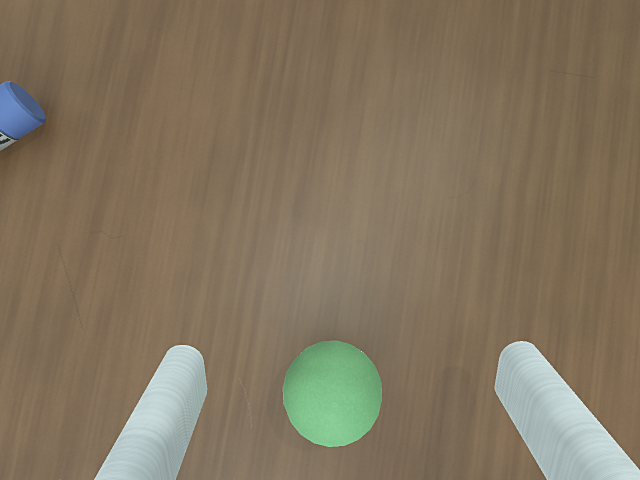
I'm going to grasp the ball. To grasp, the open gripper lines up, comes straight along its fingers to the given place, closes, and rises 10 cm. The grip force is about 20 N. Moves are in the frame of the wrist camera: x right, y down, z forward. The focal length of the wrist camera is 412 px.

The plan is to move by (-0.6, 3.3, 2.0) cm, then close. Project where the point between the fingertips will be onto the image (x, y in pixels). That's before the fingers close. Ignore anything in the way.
(331, 444)

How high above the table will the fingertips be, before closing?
0.9 cm

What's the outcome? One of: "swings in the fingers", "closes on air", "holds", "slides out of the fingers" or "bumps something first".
slides out of the fingers

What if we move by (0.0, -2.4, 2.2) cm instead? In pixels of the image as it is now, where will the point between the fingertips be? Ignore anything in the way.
(346, 289)

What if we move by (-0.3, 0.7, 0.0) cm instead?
(341, 392)

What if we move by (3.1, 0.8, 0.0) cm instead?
(446, 396)

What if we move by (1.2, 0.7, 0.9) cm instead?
(383, 382)

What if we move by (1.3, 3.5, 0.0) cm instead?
(391, 478)

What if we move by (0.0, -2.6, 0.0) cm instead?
(349, 289)

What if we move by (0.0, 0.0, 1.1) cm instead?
(348, 361)
